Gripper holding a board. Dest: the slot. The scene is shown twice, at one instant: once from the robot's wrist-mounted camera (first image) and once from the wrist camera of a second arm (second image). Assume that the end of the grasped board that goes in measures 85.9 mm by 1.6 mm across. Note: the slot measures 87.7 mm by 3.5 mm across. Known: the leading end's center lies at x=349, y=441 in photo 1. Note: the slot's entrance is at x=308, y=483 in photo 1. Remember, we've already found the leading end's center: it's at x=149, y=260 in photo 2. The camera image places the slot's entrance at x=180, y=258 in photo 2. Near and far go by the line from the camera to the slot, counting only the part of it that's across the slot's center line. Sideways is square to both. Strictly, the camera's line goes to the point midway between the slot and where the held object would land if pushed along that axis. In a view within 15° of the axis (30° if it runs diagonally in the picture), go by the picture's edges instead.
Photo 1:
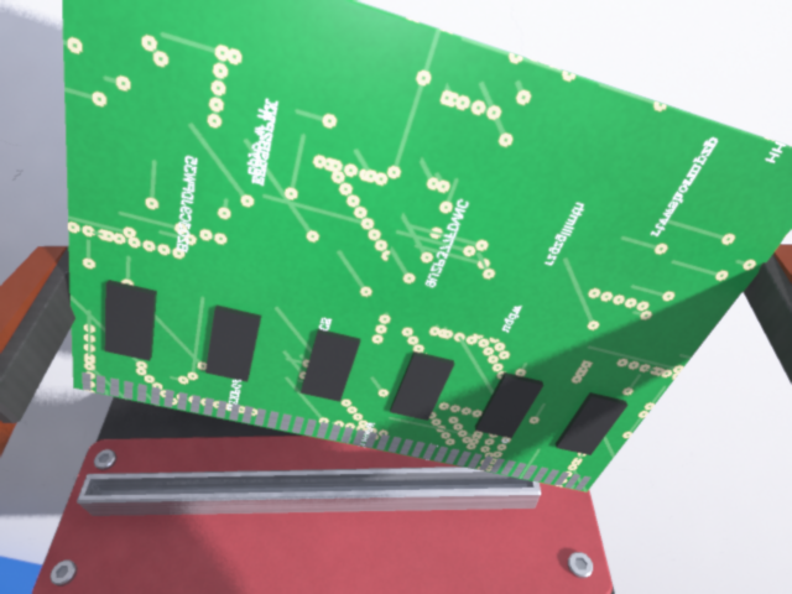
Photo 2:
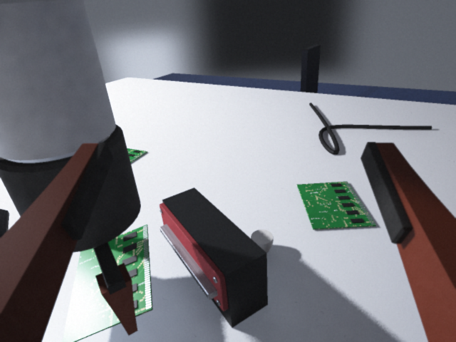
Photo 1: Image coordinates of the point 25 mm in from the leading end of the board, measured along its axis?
x=393, y=324

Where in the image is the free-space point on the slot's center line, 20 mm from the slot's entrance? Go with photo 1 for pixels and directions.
x=290, y=432

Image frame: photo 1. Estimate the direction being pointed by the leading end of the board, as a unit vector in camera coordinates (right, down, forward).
[-0.29, 0.79, 0.54]

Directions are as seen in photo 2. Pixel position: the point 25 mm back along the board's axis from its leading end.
x=119, y=273

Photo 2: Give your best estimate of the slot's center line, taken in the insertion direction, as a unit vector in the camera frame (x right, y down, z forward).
[0.84, -0.32, 0.44]

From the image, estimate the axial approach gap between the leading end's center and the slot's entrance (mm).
21.6

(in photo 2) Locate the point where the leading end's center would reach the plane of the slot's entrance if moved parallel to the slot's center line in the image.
x=174, y=248

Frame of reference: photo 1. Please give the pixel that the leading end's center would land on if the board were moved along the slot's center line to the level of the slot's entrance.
x=360, y=495

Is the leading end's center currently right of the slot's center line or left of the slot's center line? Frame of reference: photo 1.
Right

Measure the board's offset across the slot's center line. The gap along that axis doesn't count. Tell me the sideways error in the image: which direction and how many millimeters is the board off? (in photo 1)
Right, 9.0 mm

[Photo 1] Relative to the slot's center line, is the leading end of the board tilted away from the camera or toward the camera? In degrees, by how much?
7 degrees toward

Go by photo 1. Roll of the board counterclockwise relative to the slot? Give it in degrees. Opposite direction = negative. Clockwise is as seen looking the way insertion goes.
-2

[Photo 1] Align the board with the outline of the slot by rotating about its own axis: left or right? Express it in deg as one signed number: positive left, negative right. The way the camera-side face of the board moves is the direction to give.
-2

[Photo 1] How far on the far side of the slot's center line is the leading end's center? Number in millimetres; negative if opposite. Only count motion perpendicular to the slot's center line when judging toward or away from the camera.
-5.7

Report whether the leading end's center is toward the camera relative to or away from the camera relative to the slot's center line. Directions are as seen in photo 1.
Toward

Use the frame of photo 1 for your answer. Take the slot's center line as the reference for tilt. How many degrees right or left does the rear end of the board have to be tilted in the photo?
22° left.

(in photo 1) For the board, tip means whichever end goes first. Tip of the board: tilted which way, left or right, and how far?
22° to the left
